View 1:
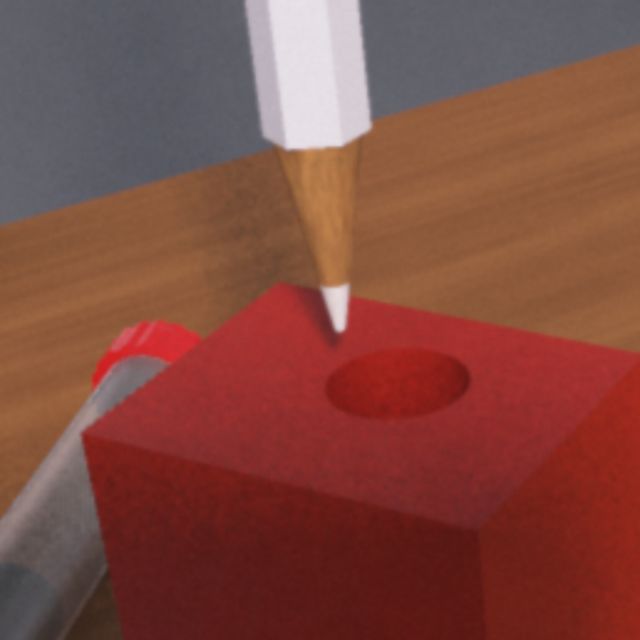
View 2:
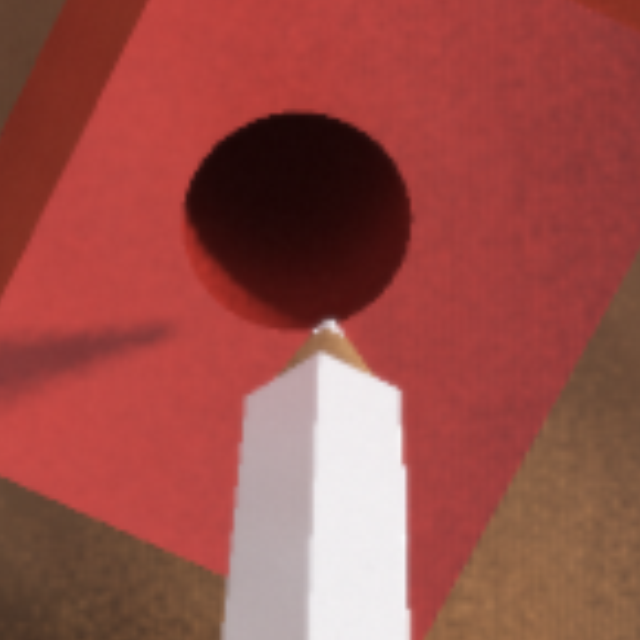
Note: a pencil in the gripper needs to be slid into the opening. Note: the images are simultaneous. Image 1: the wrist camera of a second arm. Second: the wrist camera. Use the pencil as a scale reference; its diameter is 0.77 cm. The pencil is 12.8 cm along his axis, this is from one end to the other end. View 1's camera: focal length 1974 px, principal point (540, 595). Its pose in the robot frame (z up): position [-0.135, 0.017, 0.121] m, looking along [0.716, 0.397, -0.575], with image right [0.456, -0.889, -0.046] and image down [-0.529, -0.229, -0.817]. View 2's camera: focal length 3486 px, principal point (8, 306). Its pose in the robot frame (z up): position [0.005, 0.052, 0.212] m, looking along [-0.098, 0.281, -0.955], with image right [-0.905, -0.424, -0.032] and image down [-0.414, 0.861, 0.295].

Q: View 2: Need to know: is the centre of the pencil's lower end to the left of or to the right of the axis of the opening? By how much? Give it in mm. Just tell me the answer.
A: 0.6 mm right
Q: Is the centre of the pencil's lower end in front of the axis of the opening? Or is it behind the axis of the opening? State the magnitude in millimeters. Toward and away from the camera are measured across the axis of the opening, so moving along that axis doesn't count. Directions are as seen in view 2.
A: 3.9 mm behind
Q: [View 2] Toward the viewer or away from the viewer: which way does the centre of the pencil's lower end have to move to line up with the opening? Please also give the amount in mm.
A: 3.9 mm toward
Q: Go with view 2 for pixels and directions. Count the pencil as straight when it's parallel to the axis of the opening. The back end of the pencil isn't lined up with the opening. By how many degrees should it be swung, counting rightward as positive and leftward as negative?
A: +4°
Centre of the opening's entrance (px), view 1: (397, 383)
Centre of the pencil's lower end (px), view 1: (340, 329)
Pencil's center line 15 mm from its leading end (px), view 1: (317, 134)
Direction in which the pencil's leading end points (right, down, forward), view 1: [0.06, 0.85, 0.52]
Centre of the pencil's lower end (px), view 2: (328, 327)
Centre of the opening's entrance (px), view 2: (296, 222)
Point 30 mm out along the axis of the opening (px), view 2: (330, 420)
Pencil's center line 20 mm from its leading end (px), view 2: (323, 472)
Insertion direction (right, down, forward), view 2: [0.03, -0.30, 0.95]
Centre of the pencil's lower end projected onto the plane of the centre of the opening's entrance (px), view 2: (321, 294)
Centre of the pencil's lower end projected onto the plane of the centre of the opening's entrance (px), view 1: (347, 392)
